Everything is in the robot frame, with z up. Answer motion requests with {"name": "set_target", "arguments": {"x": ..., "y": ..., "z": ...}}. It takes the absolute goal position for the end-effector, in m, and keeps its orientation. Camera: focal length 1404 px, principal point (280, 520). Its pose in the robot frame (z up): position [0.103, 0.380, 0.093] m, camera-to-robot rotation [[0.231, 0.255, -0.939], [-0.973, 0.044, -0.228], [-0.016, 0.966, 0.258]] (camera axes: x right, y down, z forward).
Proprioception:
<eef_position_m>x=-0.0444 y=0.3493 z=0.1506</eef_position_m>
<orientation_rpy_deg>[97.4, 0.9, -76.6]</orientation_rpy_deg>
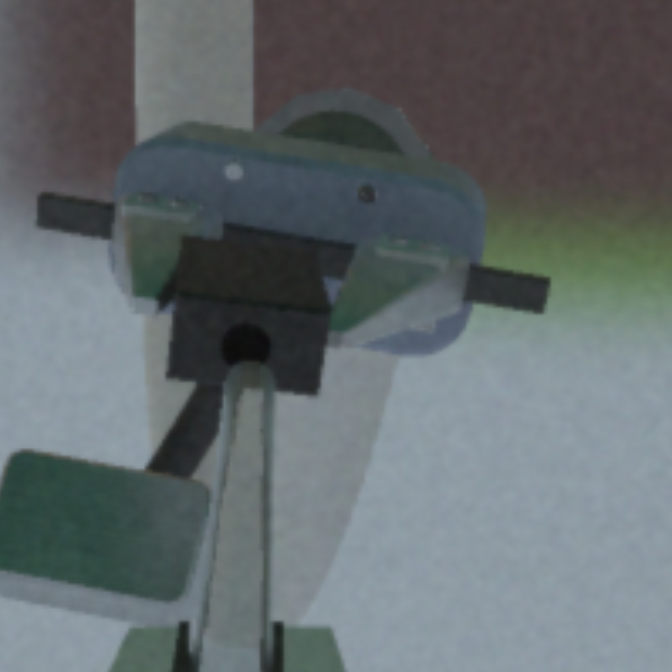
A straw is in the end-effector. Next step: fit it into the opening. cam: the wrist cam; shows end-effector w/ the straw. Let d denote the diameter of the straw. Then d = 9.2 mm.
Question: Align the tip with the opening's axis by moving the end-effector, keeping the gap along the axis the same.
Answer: {"name": "set_target", "arguments": {"x": -0.0443, "y": 0.3498, "z": 0.1492}}
